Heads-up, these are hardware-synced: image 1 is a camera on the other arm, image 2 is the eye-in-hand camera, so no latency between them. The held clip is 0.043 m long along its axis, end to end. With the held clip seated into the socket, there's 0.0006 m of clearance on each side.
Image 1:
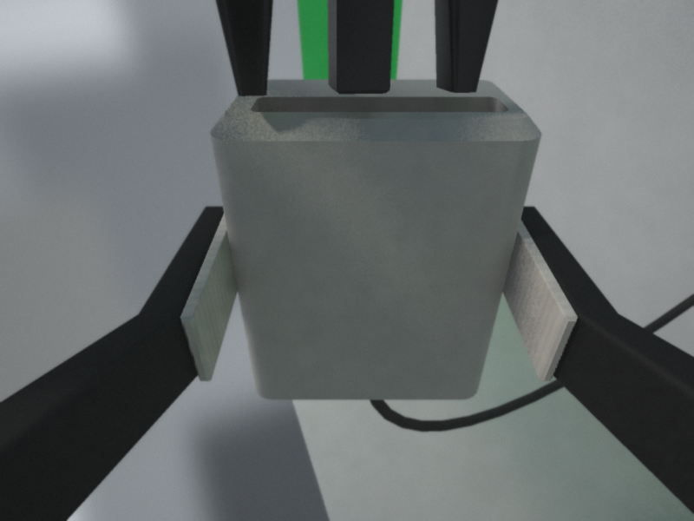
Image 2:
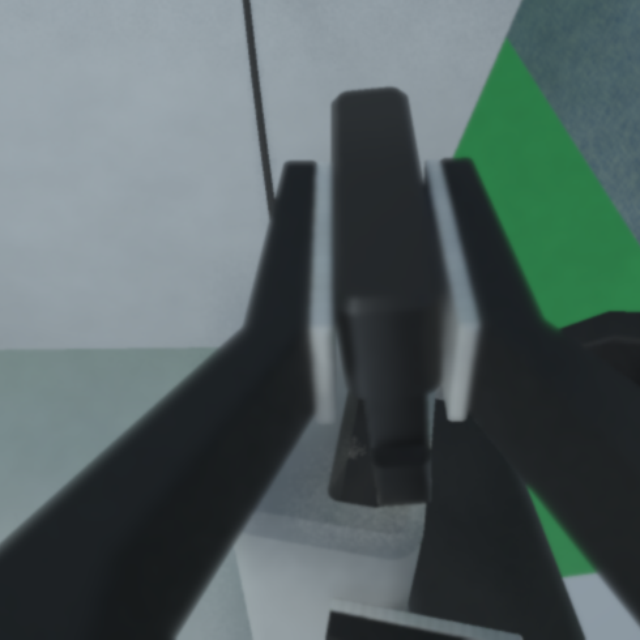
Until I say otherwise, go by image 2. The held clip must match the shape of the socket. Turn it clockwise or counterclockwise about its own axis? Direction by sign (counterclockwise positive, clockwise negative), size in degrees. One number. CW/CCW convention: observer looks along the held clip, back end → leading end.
-11
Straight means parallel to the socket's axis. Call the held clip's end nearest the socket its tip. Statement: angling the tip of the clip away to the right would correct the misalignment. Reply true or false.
false
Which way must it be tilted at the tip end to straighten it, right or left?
left
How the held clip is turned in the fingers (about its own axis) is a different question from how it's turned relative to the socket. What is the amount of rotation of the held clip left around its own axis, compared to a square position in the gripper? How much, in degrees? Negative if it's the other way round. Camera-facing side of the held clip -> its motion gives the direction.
0
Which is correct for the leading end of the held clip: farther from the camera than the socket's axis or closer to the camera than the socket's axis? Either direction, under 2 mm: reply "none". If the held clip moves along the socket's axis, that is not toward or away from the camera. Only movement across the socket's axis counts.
closer
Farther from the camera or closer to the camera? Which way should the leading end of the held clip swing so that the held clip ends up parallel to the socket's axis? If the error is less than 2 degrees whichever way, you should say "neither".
neither
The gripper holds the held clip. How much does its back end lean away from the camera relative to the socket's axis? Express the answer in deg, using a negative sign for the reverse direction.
1
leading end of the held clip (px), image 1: (357, 91)
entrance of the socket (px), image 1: (378, 104)
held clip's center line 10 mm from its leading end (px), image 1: (359, 12)
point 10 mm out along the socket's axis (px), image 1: (381, 32)
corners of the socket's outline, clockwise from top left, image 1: (258, 96), (496, 96), (511, 112), (248, 112)
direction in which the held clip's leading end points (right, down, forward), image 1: [-0.01, 0.89, 0.46]
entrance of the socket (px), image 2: (374, 391)
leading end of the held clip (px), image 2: (396, 401)
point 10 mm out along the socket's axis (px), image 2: (377, 352)
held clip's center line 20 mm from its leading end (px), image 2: (388, 312)
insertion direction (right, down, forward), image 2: [-0.03, 0.74, 0.68]
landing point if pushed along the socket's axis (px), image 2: (394, 412)
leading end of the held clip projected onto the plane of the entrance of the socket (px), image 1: (357, 110)
